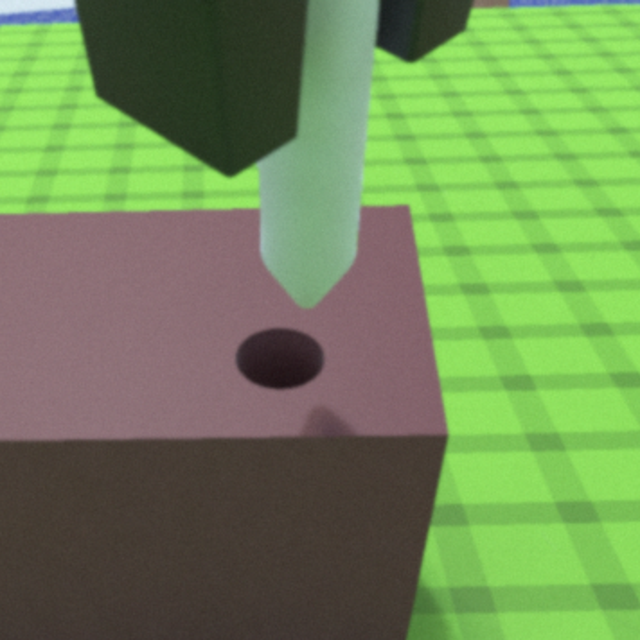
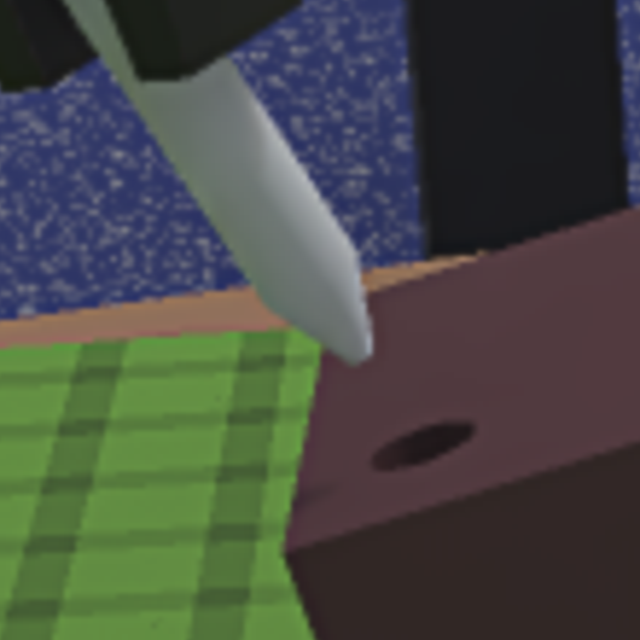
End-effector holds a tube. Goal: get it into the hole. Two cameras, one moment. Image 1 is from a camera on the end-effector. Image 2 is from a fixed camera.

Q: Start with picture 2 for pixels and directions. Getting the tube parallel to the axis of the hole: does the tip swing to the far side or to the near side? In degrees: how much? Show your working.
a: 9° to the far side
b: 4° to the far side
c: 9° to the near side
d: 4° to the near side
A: If it were straight, the tube would be seen about 74° from end-on
It's seen about 78° from end-on
Its back end leans 78 - 74 = 4° to the far side, so its tip points to the near side
Answer: b
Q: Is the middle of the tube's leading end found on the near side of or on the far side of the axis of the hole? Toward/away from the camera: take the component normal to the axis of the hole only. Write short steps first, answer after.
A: Picture 2: tip at (362, 358), hole at (422, 445)
Picture 1: tip at (307, 299), hole at (280, 358)
Let g be the gap along the axis, d the offset away from picture 2's camera, and s the offset to the right in picture 2
s ≈ -2.0 mm
In picture 2 it looks 7.9 mm out along the axis: 0.96 g + 0.29 d = 7.9
In picture 1 it looks 2.3 mm across the axis (right is positive): -0.98 d - 0.2 s = 2.3
Solving: g = 8.8 mm, d = -1.9 mm
Answer: near side
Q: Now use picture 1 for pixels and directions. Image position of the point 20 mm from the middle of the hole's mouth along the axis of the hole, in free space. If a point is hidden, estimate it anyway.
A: (285, 185)
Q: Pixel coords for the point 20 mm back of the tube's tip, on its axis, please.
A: (311, 140)
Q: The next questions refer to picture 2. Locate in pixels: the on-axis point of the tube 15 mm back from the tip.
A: (257, 197)
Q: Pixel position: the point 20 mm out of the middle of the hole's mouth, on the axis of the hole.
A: (337, 211)
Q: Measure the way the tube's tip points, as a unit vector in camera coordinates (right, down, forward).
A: [0.54, 0.81, 0.25]
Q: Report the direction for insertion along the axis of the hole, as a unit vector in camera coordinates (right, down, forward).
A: [0.33, 0.89, 0.33]
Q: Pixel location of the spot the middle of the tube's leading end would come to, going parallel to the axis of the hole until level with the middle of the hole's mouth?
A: (400, 461)
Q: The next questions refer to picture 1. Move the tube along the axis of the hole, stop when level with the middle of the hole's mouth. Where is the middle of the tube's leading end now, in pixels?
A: (303, 369)
